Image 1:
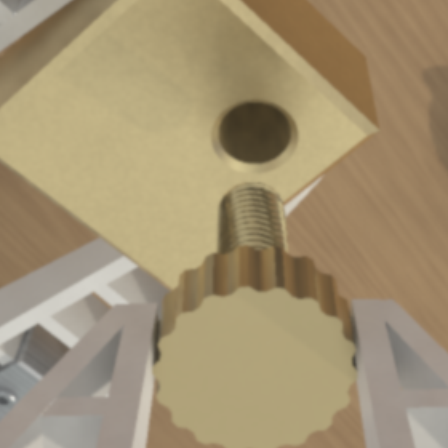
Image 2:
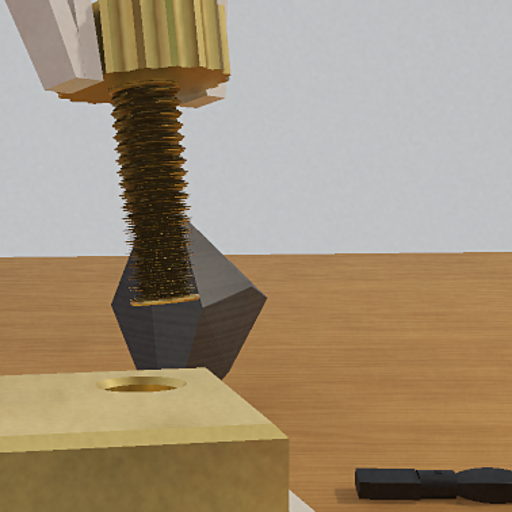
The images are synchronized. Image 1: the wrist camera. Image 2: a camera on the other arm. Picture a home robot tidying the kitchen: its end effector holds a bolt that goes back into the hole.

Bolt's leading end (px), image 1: (251, 210)
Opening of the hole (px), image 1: (254, 137)
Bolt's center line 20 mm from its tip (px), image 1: (254, 306)
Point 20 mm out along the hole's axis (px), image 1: (257, 235)
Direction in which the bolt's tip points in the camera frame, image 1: [-0.08, -0.43, 0.90]
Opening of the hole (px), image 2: (140, 384)
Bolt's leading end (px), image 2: (165, 302)
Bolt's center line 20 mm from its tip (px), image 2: (147, 121)
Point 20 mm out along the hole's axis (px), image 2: (137, 208)
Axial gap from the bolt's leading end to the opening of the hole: 9.6 mm
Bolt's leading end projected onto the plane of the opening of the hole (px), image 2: (166, 387)
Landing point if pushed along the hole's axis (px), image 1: (250, 165)
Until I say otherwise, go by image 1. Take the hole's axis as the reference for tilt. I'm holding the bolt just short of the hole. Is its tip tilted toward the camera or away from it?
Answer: Away from the camera.
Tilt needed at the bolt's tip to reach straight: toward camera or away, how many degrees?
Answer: Toward, 6°
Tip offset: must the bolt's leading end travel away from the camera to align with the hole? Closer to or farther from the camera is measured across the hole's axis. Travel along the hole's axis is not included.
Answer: No
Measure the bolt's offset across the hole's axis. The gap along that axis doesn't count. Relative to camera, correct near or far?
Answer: Near
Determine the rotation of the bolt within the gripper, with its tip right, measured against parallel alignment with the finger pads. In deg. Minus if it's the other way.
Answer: -1
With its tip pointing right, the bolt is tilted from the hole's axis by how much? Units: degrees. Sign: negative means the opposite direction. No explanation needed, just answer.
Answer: 0
